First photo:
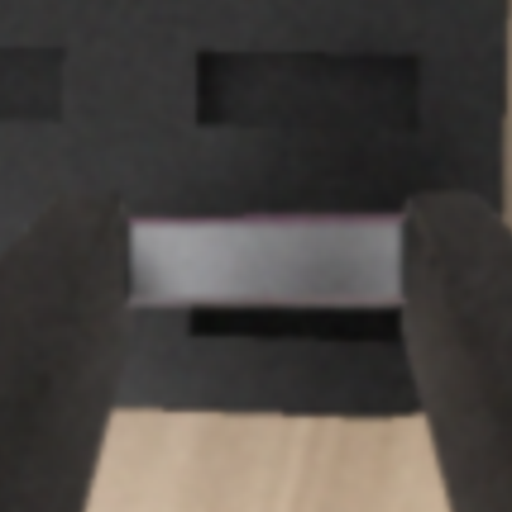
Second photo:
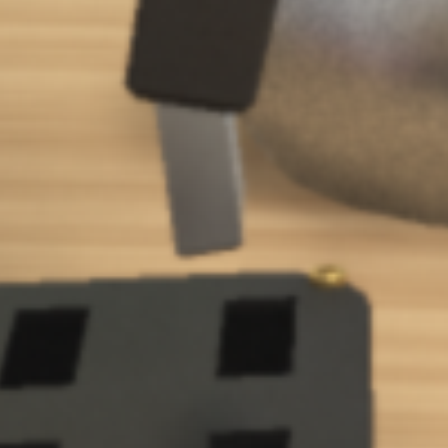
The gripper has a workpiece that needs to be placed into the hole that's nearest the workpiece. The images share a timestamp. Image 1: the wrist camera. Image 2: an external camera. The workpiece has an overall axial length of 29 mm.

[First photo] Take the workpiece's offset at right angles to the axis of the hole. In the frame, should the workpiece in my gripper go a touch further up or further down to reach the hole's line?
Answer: down
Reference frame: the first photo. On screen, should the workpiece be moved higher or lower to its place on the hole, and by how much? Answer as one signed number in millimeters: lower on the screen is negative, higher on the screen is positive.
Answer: -5.1 mm
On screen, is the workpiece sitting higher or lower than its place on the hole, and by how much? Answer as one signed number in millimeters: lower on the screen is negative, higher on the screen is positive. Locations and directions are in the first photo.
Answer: +5.1 mm
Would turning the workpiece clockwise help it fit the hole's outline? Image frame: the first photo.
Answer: Yes.
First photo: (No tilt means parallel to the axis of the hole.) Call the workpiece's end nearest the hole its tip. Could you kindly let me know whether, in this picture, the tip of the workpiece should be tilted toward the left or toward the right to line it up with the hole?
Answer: The tip should be tilted toward the right.
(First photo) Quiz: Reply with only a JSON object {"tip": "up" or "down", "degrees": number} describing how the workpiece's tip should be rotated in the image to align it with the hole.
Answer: {"tip": "up", "degrees": 6}
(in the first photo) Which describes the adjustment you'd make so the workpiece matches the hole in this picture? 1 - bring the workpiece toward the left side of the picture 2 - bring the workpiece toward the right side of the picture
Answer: 2
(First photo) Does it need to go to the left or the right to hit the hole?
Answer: right
